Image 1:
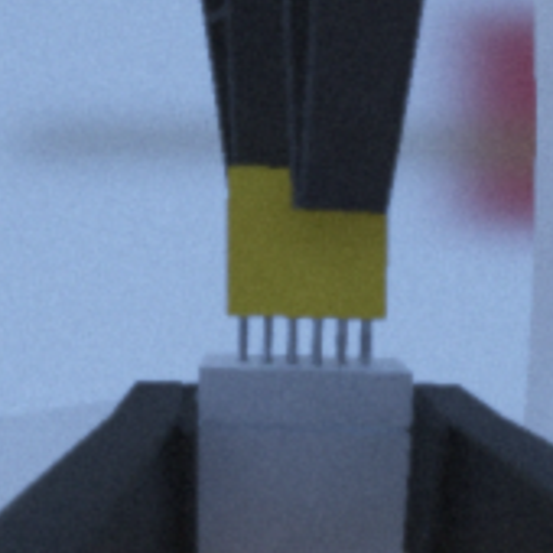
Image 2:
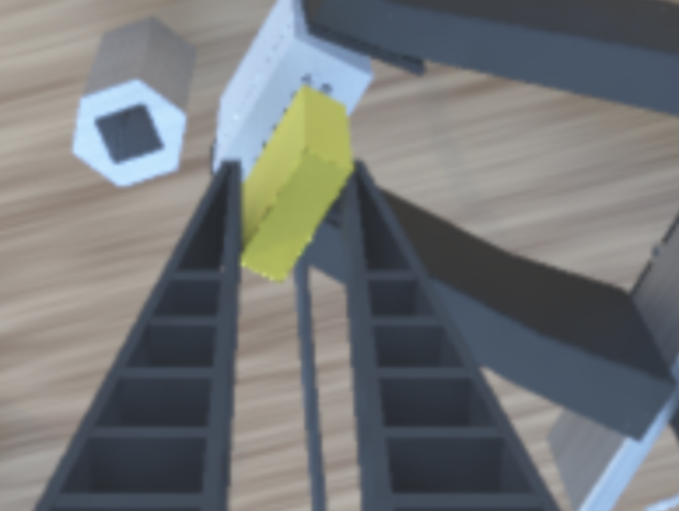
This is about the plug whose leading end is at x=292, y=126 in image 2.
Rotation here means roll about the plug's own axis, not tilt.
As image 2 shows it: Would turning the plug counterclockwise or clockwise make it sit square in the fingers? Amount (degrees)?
Counterclockwise, 28°
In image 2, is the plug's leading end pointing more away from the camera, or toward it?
Away
